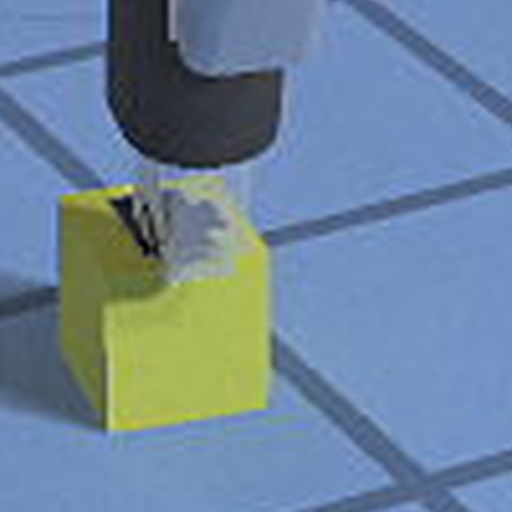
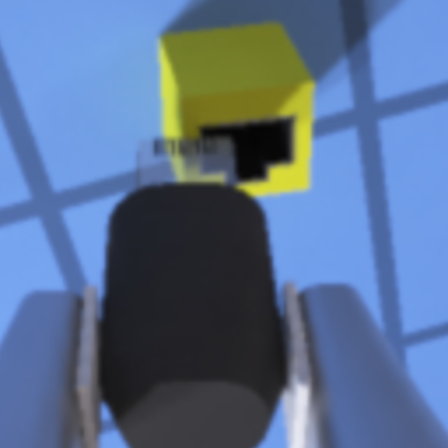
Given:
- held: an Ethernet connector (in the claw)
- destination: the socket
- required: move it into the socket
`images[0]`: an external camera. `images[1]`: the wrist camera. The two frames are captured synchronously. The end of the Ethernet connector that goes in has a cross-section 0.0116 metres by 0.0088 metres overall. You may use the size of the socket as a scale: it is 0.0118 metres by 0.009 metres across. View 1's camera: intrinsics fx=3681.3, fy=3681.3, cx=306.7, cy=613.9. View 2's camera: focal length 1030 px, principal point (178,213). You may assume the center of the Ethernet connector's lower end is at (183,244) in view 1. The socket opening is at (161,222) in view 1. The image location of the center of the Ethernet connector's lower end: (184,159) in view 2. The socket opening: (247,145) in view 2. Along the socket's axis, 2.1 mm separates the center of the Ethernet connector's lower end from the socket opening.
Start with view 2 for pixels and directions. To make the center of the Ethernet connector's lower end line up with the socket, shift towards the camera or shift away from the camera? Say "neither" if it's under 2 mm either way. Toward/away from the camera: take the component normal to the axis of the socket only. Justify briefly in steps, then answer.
View 2: tip at (184,159), socket at (247,145)
View 1: tip at (183,244), socket at (161,222)
Let g be the gap along the axis, d the offset away from view 2's camera, and s the offset to the right in view 2
s ≈ -8.1 mm
In view 2 it looks -1.5 mm out along the axis: 0.57 g + 0.82 d + 0.04 s = -1.5
In view 1 it looks -2.1 mm out along the axis: 0.88 g + 0.26 d + 0.39 s = -2.1
Solving: g = 2.0 mm, d = -2.9 mm
Final answer: Away

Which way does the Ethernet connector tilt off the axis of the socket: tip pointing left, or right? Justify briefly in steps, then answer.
Tip at (184,159)
30 mm back along its center line: (190,321)
If it were straight, that would be at (235,316)
The difference has a component of 43.8 px left
At about 9.74 px/mm, that's 43.8 / 9.74 = 4.5 mm
Its tail end leans asin(4.5 / 30) = 9° that way, so its tip points right
Final answer: Right
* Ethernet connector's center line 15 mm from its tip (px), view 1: (191,114)
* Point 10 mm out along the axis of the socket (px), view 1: (160,129)
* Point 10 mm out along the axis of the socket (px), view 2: (266,189)
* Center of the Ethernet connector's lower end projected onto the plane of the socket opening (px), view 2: (182,150)
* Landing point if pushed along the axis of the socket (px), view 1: (183,264)
